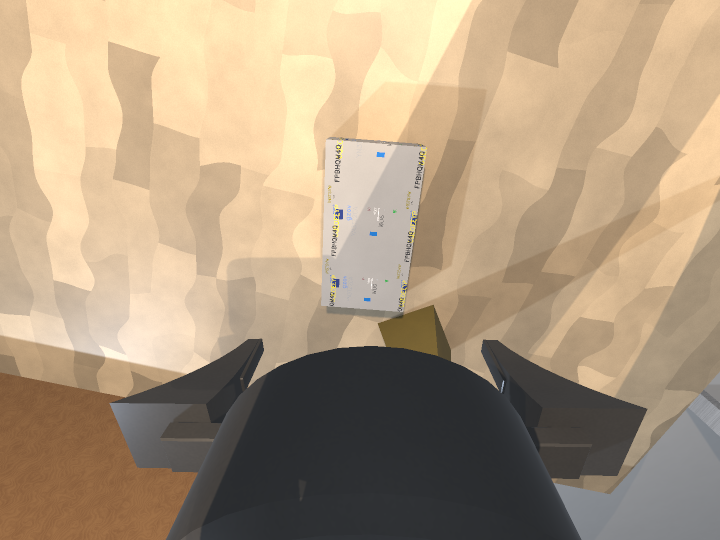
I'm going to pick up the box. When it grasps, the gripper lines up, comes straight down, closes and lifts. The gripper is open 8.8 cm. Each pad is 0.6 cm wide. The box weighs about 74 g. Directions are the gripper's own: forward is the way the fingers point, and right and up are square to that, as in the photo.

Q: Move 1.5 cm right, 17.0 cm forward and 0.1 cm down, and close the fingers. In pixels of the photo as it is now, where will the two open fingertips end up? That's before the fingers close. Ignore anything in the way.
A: (337, 224) and (440, 223)

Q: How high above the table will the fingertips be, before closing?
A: 0.5 cm

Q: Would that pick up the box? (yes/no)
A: no
